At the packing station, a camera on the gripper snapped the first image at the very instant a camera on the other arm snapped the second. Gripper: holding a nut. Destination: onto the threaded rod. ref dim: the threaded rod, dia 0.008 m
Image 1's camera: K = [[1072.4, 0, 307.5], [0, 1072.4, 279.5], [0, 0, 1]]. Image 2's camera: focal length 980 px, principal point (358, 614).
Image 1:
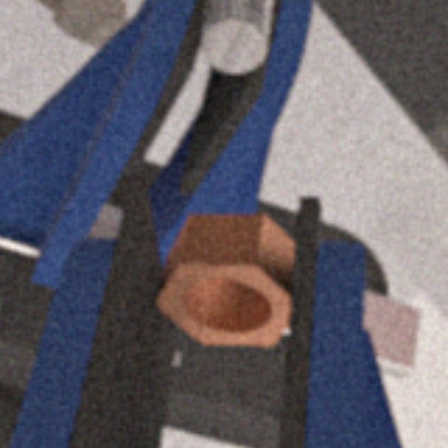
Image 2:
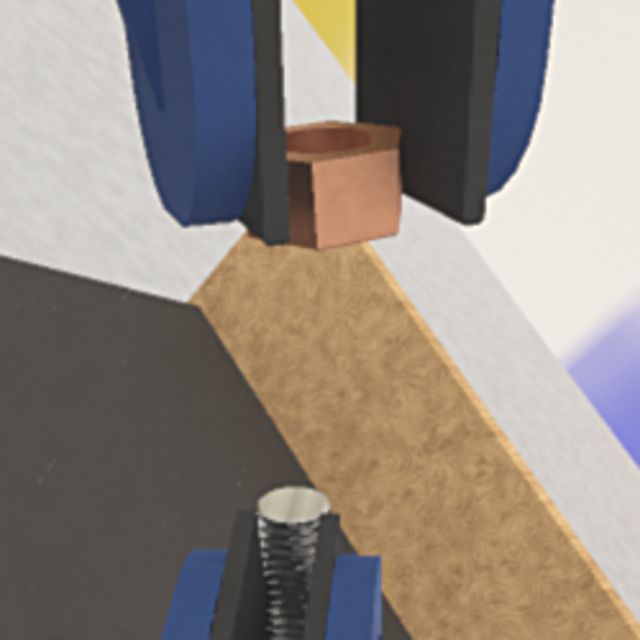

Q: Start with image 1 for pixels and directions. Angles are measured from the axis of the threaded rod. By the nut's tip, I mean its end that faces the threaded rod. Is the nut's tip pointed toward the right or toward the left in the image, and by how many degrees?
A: Toward the right, 3°
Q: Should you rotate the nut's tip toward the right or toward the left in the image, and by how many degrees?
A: Toward the left, 3°
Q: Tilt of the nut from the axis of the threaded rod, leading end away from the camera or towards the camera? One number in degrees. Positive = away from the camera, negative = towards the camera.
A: -3
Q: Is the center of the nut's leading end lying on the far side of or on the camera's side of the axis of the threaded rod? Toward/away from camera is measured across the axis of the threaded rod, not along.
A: far side
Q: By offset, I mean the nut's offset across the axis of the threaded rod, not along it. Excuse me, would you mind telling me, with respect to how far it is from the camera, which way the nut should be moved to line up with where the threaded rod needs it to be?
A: Nearer the camera
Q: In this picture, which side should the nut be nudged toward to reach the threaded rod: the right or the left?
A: It should be nudged toward the left.
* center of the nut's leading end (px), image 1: (237, 254)
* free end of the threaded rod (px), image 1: (233, 48)
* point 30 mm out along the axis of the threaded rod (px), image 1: (203, 235)
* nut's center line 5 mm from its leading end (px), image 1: (230, 292)
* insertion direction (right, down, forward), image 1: [0.05, -0.76, 0.65]
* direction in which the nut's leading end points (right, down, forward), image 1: [0.11, -0.78, 0.62]
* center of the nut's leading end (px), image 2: (327, 224)
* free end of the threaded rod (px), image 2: (293, 503)
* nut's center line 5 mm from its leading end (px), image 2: (323, 163)
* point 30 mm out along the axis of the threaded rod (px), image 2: (280, 204)
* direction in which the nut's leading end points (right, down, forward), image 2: [0.04, 0.79, 0.62]
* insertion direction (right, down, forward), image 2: [0.00, 0.82, 0.57]
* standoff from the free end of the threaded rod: 29 mm
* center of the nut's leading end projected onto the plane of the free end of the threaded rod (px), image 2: (332, 514)
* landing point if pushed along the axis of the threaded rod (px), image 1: (260, 74)
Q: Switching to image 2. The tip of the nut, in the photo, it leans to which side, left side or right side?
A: right
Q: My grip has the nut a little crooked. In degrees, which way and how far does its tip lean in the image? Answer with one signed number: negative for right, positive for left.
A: -2°
